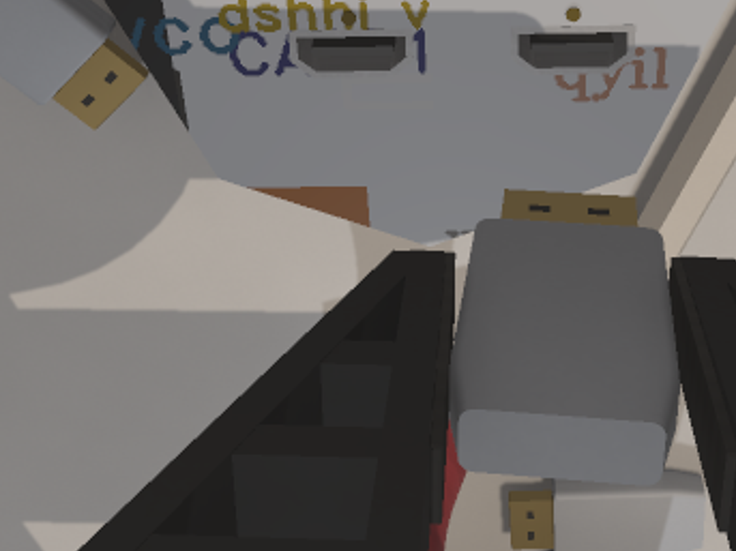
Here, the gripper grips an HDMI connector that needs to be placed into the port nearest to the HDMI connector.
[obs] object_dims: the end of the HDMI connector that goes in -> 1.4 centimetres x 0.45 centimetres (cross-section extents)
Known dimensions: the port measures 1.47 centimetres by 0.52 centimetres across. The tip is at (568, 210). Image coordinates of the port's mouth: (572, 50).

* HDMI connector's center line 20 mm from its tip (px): (565, 311)
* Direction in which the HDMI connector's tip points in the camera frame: [0.10, -0.38, 0.92]
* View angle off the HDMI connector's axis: 27.7 degrees
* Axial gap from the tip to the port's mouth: 36.7 mm
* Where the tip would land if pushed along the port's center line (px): (551, 58)
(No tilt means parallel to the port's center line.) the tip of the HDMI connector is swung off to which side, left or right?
right
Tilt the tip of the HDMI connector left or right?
Left
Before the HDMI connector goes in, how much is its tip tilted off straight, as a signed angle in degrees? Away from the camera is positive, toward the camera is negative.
+6.8°
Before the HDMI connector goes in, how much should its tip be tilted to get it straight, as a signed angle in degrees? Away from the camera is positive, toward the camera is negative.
-6.8°
